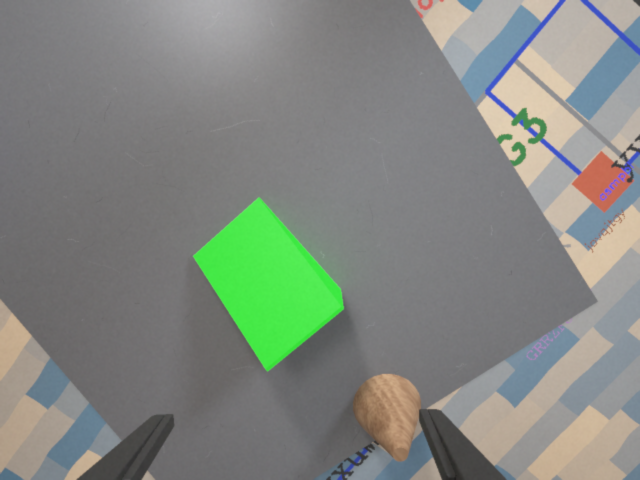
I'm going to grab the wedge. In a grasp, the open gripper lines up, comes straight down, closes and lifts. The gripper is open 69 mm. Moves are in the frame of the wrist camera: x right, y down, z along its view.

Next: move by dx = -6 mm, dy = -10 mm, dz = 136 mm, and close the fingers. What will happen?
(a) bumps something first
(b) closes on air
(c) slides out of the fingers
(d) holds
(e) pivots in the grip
a

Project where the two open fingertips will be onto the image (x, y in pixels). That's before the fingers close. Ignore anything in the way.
(245, 304) and (354, 302)

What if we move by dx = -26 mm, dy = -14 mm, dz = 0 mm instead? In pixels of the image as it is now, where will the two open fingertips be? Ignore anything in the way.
(83, 370) and (327, 365)

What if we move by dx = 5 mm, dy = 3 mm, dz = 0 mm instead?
(193, 429) and (437, 425)
